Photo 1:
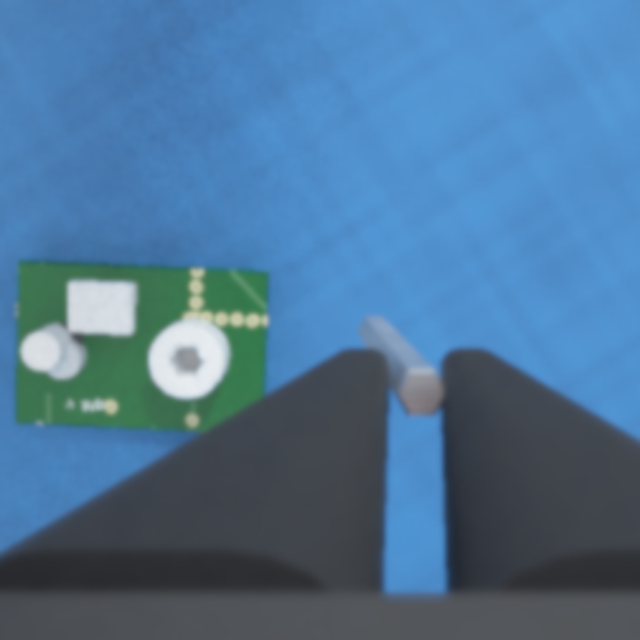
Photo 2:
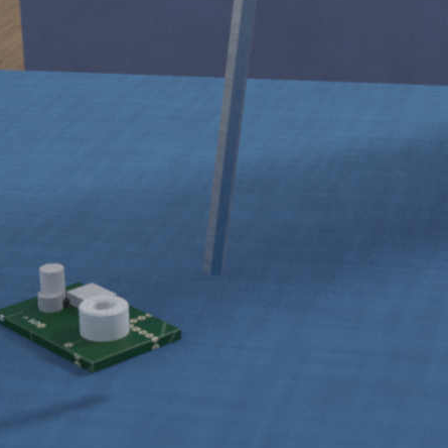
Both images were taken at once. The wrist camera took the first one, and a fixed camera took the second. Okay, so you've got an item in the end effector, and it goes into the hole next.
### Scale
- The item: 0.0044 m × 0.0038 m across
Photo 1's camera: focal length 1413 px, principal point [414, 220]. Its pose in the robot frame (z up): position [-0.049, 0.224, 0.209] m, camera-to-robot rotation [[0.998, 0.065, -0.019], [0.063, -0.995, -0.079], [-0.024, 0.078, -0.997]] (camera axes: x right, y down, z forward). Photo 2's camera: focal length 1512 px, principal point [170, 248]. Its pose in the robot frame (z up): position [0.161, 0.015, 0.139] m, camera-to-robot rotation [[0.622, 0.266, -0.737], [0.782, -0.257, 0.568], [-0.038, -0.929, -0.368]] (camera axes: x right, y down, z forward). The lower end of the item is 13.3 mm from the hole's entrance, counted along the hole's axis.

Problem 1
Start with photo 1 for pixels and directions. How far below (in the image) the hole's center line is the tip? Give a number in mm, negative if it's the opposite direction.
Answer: -6.8
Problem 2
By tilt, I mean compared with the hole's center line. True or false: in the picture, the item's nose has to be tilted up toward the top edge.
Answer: True
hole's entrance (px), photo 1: [185, 362]
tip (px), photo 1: [373, 330]
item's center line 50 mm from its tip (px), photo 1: [401, 366]
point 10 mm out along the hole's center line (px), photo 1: [172, 375]
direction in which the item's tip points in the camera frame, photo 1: [-0.08, 0.01, 1.00]
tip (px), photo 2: [213, 271]
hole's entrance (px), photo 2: [103, 304]
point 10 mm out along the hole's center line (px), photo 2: [100, 261]
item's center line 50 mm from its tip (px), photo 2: [241, 30]
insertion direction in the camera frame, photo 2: [0.04, 0.93, 0.37]
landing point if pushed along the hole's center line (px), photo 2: [215, 331]
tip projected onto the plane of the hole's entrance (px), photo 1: [378, 315]
